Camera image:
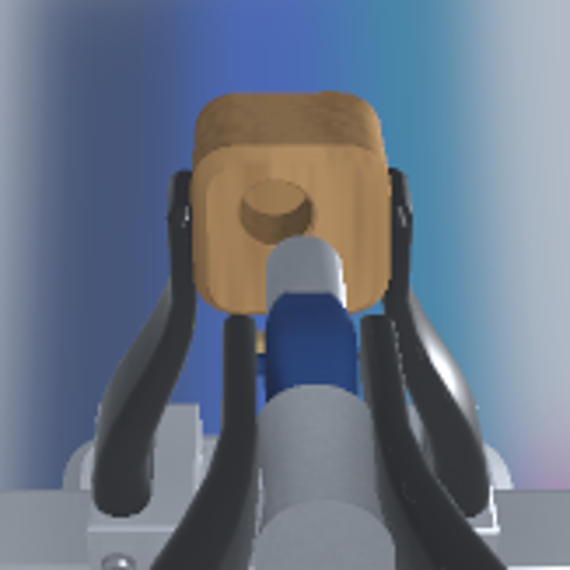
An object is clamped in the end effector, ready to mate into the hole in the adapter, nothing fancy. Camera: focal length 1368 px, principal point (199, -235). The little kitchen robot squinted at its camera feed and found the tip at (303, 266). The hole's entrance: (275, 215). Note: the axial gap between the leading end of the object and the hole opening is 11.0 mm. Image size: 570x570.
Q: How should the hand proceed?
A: Shift the object 0.3 cm left. Then push it straight in.
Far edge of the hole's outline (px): (277, 247)
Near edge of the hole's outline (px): (273, 183)
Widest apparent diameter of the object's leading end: 72 px
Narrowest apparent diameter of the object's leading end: 62 px
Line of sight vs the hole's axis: 33°
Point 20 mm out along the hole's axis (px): (280, 315)
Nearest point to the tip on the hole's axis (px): (278, 267)
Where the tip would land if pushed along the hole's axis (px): (299, 214)
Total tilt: 0°
